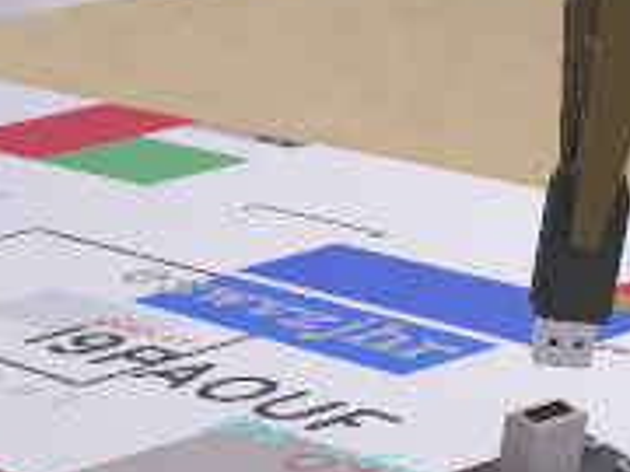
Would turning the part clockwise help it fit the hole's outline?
No.
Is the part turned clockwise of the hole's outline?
Yes.
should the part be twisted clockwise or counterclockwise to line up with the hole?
counterclockwise
